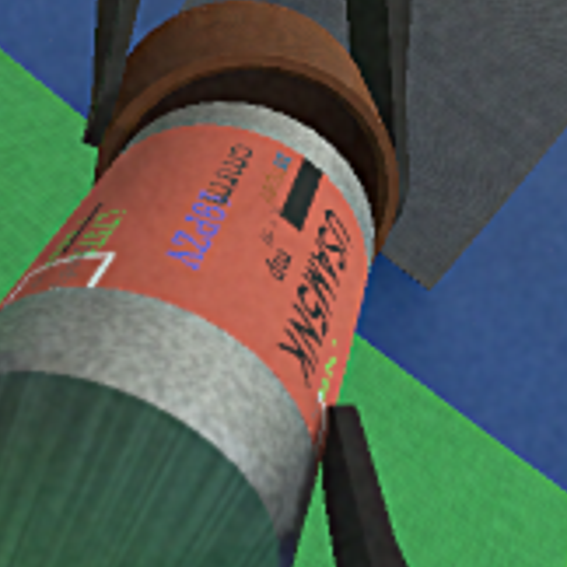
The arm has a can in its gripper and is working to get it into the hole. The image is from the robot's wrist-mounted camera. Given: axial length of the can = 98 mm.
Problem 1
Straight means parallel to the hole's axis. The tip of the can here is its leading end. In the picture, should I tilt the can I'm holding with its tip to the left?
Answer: Yes
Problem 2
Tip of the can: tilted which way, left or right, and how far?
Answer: 17° to the right
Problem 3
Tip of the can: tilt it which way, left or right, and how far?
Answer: 17° to the left
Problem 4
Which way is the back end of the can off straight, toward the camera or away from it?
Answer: Toward the camera, by 2°.
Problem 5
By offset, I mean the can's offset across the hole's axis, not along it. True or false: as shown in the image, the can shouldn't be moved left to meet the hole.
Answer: True
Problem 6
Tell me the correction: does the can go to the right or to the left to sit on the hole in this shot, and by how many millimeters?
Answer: To the right, 2.7 millimeters
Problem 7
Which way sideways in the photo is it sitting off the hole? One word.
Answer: left
